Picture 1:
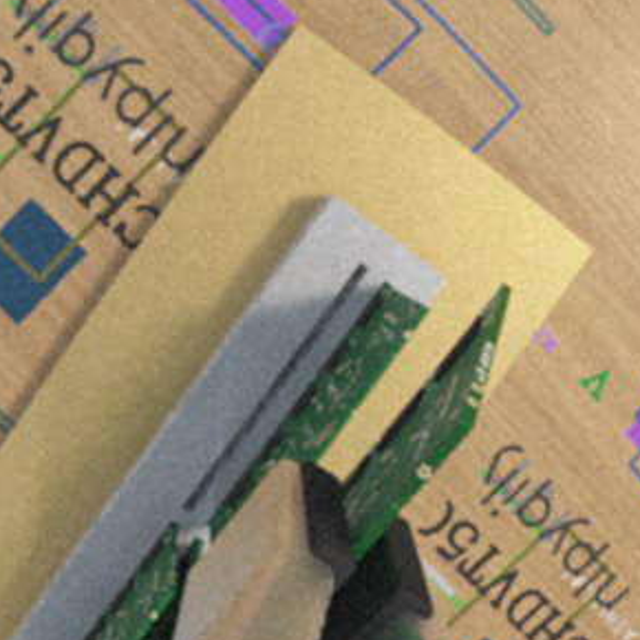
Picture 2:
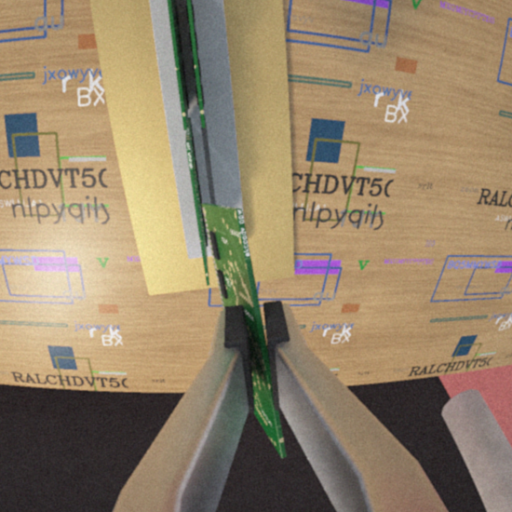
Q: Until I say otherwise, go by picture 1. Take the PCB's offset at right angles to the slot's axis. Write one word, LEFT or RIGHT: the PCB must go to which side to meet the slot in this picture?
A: LEFT
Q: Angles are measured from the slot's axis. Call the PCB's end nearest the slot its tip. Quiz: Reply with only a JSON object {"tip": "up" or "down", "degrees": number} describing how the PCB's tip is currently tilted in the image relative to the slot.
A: {"tip": "up", "degrees": 10.7}
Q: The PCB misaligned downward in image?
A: No
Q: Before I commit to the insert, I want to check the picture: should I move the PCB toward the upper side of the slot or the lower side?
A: Move it toward the lower side in the picture.
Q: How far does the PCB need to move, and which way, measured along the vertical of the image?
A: 7.7 mm toward the bottom
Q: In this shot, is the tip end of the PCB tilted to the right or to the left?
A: It's tilted to the right.
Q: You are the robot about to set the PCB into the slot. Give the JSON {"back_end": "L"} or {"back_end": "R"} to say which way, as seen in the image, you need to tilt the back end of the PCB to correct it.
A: {"back_end": "R"}
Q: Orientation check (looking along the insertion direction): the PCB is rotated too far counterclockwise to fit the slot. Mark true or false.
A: True
